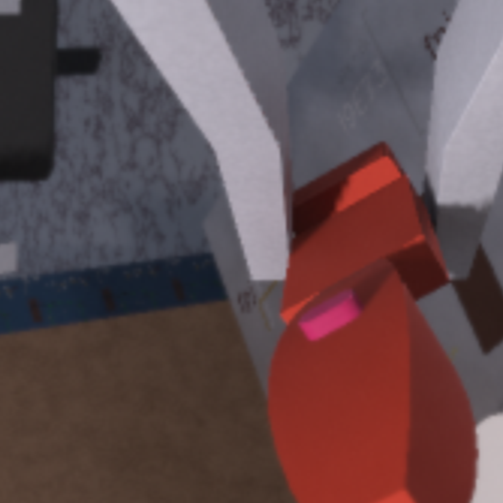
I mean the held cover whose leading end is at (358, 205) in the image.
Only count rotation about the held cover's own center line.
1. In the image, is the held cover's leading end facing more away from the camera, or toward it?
away

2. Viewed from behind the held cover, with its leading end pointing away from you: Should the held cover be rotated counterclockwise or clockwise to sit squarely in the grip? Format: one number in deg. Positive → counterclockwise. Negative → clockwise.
-30

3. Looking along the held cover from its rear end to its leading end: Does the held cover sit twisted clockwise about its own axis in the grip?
no

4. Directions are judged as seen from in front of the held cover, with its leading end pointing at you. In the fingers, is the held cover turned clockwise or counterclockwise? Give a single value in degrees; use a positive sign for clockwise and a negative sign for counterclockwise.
30
